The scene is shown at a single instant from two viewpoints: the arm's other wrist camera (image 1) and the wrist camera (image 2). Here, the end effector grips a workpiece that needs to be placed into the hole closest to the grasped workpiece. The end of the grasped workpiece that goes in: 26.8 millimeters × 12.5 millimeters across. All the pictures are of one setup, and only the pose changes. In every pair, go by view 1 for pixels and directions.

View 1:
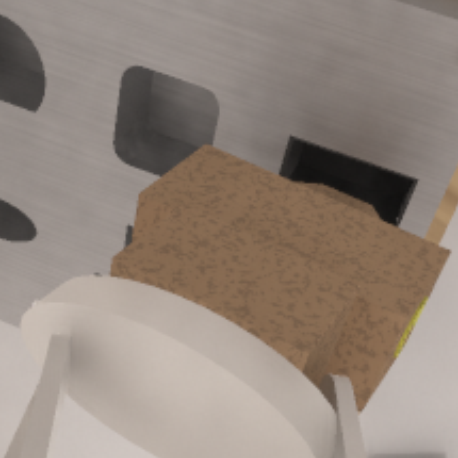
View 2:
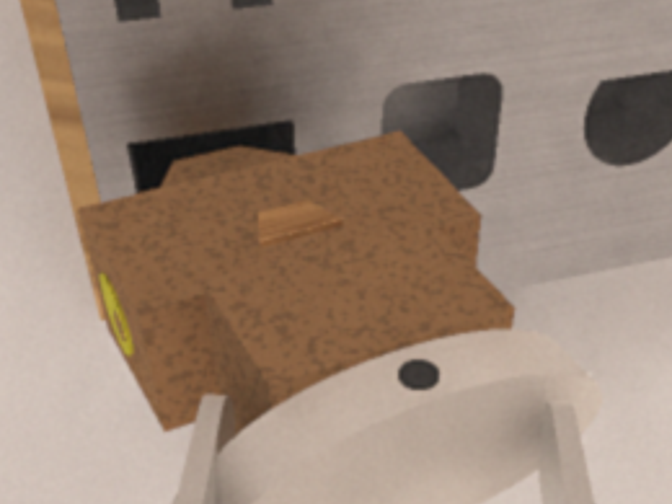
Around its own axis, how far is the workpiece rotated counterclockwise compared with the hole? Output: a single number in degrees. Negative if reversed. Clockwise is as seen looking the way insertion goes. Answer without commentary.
0.0

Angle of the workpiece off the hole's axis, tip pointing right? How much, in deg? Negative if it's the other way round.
8.8

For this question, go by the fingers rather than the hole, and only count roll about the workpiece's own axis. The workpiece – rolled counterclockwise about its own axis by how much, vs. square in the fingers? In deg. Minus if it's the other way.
-0.3
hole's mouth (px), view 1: (341,190)
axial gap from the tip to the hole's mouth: 2.2 mm

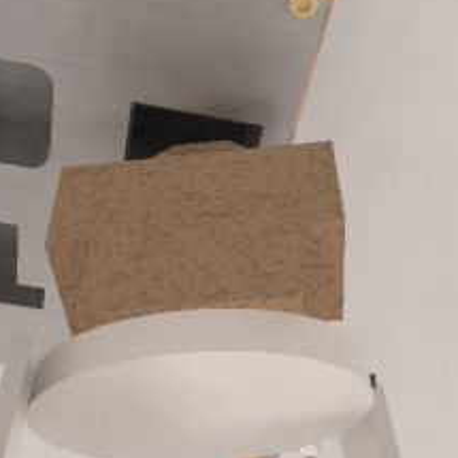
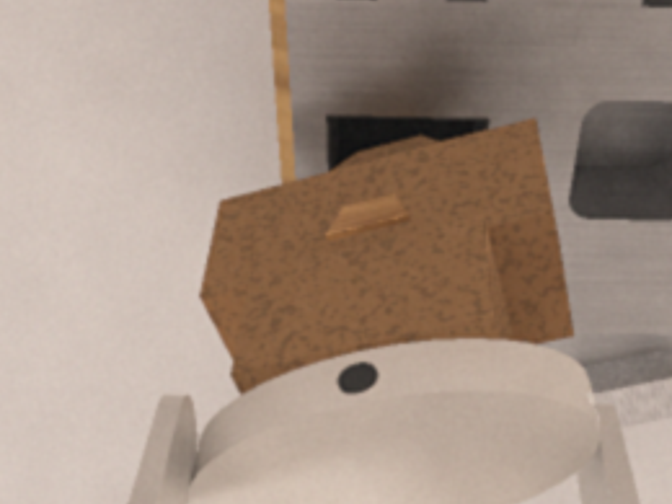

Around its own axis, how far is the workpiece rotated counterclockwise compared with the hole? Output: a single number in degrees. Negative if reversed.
17.2

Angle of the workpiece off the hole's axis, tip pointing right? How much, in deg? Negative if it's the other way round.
0.0

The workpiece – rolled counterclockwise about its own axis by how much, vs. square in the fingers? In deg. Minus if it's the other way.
17.2
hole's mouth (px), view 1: (191,147)
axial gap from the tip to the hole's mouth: 1.2 mm

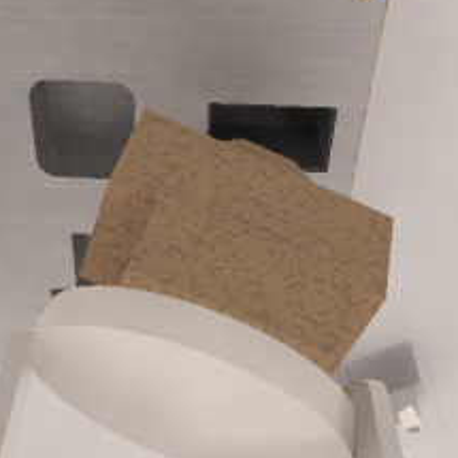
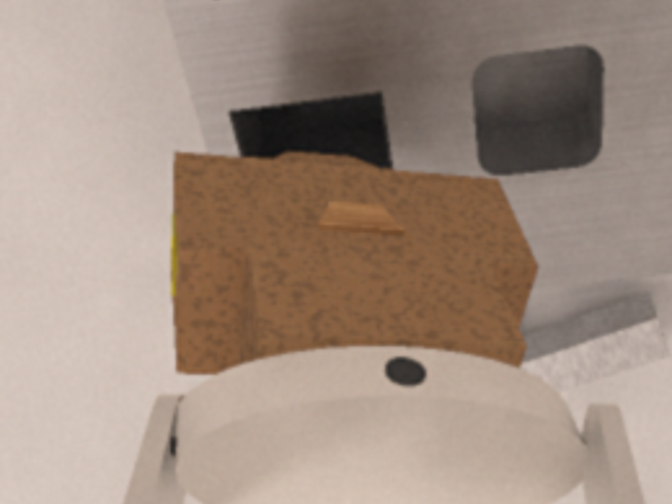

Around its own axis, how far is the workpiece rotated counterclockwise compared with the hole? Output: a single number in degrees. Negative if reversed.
-17.9

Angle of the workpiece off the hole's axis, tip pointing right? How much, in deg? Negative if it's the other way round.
10.3

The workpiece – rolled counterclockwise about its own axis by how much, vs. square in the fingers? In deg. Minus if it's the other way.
-9.1
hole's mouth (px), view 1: (269,138)
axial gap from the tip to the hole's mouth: 11.8 mm
